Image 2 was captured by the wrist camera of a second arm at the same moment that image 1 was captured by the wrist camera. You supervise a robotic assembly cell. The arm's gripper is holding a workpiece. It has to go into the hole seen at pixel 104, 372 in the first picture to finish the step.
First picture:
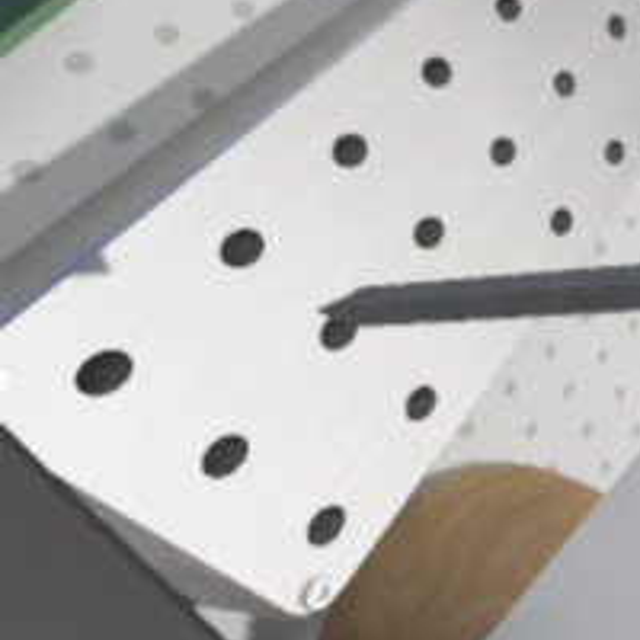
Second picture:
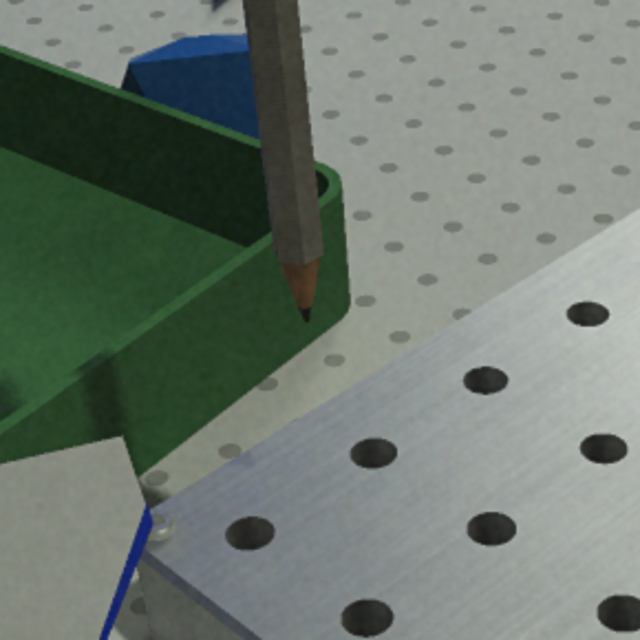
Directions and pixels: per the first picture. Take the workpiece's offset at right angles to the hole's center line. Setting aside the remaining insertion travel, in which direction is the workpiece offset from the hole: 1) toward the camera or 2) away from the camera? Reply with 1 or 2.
2
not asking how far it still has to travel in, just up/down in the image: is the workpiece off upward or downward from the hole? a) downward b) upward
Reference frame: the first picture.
b
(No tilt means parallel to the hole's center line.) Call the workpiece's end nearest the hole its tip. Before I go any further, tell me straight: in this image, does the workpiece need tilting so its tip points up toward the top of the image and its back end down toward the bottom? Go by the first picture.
Yes
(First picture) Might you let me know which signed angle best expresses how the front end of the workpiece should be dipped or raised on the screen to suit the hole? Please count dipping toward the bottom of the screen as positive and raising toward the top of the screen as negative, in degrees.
-2°
